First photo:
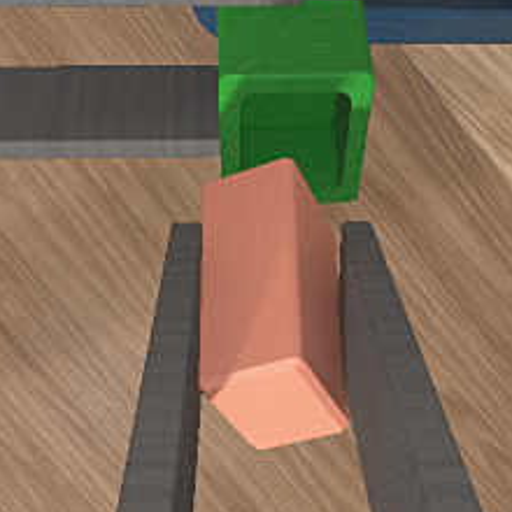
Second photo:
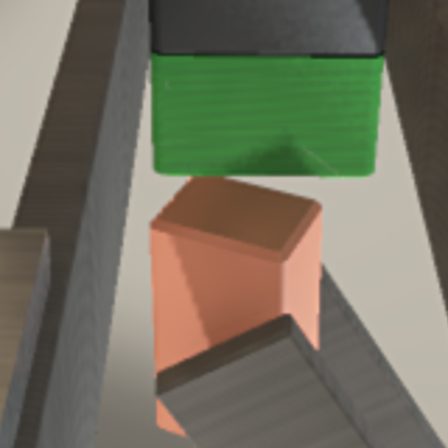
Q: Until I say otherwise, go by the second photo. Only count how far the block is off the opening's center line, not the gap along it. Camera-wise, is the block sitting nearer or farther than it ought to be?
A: nearer

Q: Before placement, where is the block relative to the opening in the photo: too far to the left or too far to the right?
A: It's too far to the left.

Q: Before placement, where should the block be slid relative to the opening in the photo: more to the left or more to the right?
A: It should be slid more to the right.

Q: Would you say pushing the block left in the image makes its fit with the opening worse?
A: Yes
